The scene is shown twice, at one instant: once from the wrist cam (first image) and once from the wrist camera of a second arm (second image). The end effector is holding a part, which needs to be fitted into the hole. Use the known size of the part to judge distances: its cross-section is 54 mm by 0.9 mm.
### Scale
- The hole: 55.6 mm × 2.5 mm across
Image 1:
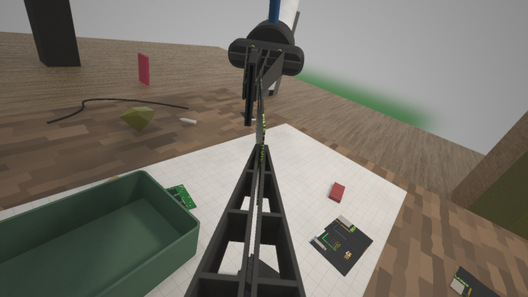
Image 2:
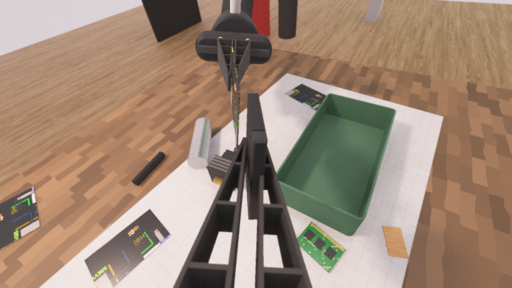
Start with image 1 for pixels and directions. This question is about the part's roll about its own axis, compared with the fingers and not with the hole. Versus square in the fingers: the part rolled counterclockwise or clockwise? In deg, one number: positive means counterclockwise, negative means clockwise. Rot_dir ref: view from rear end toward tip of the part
0

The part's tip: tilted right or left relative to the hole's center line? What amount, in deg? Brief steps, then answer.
Tip at [258, 103]
50 mm back along its center line: [259, 135]
If it were straight, that would be at [254, 137]
The difference has a component of 4.2 px right
At about 1.51 px/mm, that's 4.2 / 1.51 = 2.8 mm
Its rear end leans asin(2.8 / 50) = 3° that way, so its tip points left
So: Left, 3 deg

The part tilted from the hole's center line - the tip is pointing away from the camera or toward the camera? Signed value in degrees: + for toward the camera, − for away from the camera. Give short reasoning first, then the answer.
If it were straight, the part would be seen about 26° from end-on
It's seen about 25° from end-on
Its rear end leans 26 - 25 = 1° toward the camera, so its tip points away from the camera
So: -1
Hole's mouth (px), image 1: [249, 97]
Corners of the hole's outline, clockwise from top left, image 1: [250, 64], [253, 65], [248, 124], [246, 124]
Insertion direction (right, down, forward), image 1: [0.03, -0.62, 0.78]
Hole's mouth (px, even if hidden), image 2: [250, 135]
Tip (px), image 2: [238, 127]
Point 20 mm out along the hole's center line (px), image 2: [249, 118]
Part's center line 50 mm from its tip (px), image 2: [233, 92]
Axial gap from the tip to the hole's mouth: 8.5 mm
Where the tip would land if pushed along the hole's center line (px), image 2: [238, 135]
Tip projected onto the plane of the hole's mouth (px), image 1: [258, 98]
